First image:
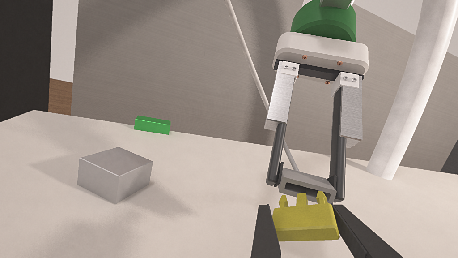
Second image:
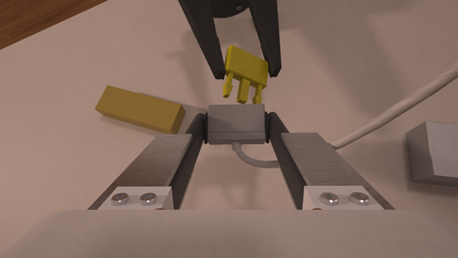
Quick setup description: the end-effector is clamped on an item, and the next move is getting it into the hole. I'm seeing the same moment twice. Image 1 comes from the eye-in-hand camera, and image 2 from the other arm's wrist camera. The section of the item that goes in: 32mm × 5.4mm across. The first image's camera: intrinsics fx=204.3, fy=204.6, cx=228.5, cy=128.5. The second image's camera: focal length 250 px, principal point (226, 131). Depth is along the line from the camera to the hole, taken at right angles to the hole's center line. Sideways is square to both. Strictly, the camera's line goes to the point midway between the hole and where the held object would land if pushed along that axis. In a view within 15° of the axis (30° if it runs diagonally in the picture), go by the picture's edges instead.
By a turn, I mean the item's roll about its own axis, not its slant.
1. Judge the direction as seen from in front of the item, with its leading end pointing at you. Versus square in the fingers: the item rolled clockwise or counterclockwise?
Clockwise
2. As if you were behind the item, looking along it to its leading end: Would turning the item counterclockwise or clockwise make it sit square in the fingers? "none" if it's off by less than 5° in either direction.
Clockwise
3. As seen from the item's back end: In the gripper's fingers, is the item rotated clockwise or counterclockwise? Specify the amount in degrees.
16° counterclockwise
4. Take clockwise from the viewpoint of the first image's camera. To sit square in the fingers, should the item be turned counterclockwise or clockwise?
Clockwise
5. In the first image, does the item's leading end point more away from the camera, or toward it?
Away
